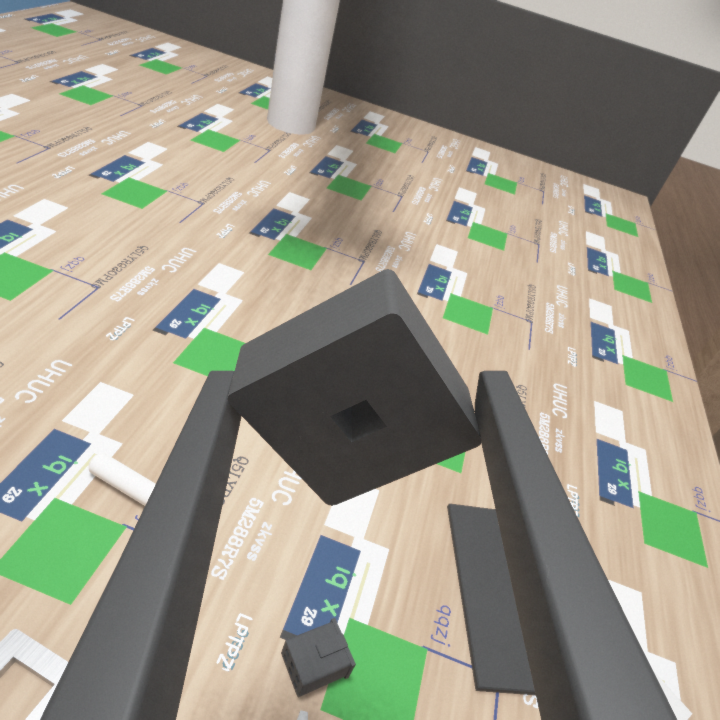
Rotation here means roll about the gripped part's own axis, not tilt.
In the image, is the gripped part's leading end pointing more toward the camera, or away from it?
Away

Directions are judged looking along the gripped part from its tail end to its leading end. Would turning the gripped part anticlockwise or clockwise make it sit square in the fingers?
Clockwise

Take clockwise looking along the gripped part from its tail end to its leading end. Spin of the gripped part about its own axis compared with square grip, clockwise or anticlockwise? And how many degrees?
31 degrees anticlockwise
